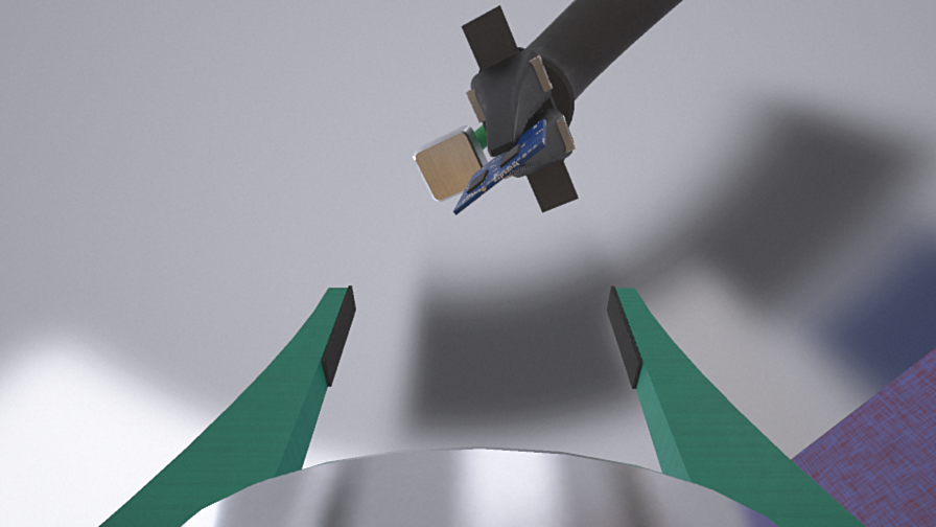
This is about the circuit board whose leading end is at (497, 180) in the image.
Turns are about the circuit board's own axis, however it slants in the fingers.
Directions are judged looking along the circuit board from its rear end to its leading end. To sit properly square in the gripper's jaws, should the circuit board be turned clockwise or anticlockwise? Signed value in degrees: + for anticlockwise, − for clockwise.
14

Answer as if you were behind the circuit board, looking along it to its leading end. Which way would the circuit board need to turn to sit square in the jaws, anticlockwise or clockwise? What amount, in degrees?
Anticlockwise, 14 deg

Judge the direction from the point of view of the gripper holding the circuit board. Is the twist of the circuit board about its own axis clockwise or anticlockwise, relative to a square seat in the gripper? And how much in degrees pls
Clockwise, 14 deg

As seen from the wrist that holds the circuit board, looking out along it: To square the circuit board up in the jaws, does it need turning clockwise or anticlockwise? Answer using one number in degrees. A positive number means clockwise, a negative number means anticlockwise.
-14
